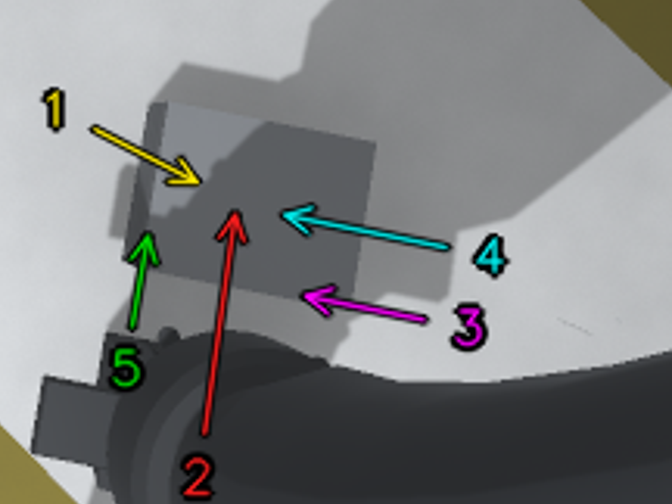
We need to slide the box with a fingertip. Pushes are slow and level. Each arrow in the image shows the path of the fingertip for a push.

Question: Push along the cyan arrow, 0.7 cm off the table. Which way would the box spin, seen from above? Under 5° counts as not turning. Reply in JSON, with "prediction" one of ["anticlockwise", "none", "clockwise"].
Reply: {"prediction": "none"}
